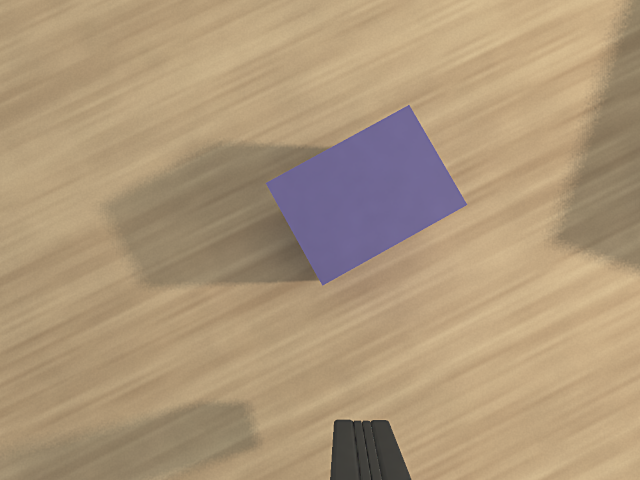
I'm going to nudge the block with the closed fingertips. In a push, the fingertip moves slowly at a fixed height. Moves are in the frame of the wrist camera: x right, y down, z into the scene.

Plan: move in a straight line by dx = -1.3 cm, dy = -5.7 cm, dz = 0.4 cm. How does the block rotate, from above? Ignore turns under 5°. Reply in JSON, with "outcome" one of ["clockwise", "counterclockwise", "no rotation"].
{"outcome": "clockwise"}
